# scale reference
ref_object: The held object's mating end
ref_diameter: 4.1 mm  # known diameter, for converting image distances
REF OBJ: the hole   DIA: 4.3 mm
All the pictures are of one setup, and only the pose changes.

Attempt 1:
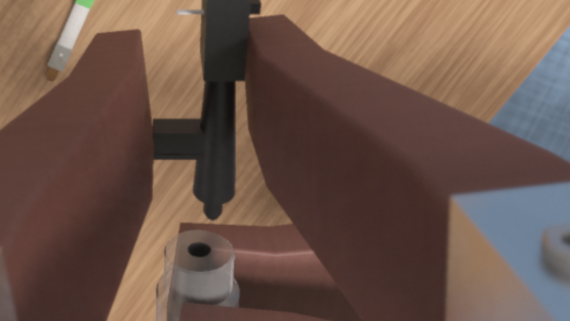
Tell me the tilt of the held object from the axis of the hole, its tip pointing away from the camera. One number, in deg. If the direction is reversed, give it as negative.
10
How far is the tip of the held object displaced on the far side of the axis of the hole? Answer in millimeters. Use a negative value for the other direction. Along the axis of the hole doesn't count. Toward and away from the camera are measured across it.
8.3
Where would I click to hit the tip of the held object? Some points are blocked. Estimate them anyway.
(212, 215)
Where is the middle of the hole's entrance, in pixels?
(199, 249)

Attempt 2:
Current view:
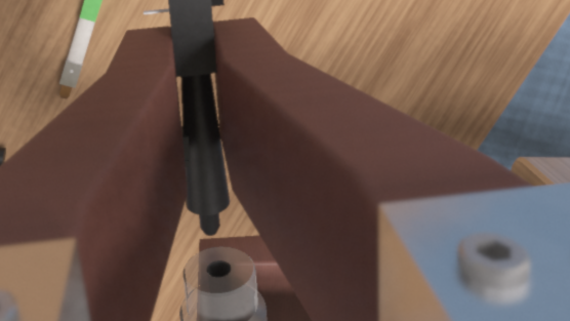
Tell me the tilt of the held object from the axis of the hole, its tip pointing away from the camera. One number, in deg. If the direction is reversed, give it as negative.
1
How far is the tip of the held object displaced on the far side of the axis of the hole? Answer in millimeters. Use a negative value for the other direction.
8.1
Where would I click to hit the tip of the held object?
(210, 231)
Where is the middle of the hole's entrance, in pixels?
(218, 268)

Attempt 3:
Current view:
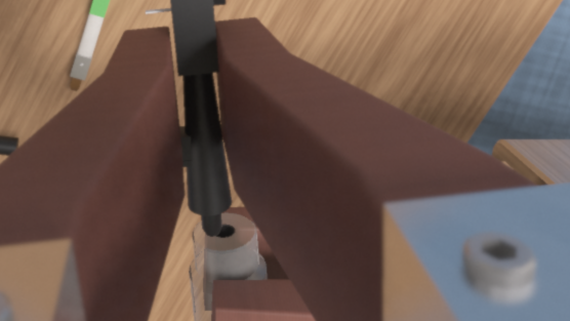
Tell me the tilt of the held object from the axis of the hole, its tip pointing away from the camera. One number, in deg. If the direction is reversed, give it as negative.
0
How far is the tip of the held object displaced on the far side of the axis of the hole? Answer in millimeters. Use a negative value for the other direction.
-6.2
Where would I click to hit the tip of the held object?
(212, 232)
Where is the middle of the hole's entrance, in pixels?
(224, 230)
